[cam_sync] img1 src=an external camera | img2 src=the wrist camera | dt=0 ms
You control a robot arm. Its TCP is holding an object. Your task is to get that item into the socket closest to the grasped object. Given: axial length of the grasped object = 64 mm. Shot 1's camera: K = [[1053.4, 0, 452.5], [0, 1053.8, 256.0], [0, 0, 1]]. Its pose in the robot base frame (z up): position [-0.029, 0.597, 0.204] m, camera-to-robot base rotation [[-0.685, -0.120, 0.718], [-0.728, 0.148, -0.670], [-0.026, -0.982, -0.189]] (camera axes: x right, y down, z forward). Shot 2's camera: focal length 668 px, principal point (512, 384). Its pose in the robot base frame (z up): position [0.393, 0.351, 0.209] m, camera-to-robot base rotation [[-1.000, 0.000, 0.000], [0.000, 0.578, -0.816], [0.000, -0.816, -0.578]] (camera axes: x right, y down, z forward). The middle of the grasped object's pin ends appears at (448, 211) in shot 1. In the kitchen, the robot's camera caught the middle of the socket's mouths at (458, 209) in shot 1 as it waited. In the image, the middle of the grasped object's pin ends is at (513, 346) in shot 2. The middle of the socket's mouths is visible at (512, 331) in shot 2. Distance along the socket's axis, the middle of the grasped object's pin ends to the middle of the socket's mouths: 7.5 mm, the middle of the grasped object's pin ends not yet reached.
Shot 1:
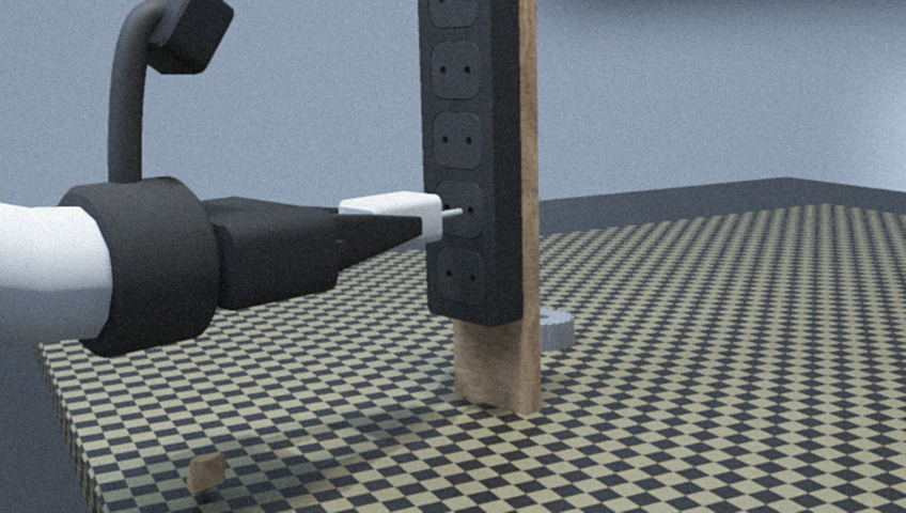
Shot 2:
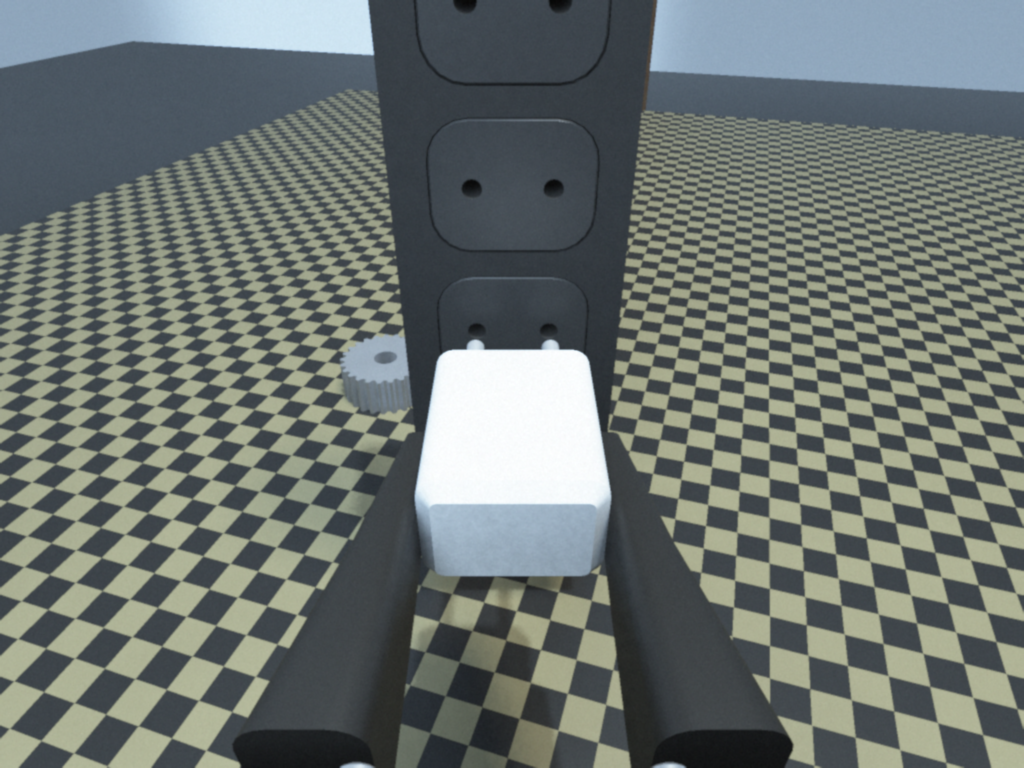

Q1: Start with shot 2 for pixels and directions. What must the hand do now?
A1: It's lined up and straight, so push it straight in.
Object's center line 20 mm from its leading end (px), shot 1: (421, 215)
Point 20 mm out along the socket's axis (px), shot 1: (431, 213)
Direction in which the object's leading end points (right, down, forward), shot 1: [0.73, -0.15, 0.67]
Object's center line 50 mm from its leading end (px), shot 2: (512, 483)
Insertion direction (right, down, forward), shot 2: [0.00, -0.58, 0.82]
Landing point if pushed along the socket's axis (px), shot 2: (513, 331)
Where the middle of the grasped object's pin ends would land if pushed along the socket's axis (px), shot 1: (458, 209)
